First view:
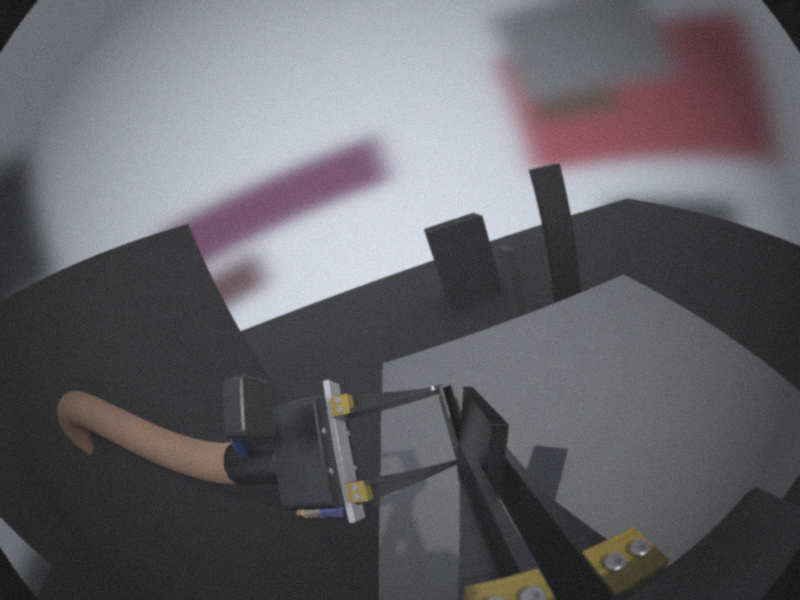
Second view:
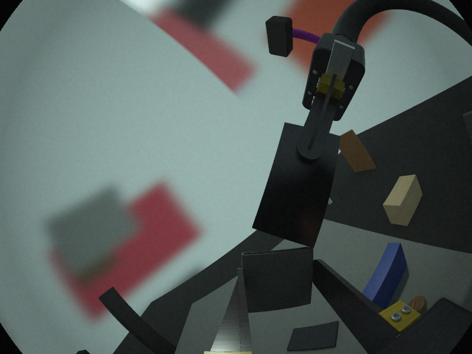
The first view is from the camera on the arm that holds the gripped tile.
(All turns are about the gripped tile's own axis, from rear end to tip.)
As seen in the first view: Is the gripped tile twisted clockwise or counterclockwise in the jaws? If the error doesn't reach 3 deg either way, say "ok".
clockwise
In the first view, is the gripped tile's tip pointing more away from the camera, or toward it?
away
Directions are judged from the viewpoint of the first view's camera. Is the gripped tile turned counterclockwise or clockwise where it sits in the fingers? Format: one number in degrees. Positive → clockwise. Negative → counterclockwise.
6
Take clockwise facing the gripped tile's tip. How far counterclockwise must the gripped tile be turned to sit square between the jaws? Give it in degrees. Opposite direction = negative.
-6
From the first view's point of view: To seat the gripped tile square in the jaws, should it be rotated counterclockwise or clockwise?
counterclockwise
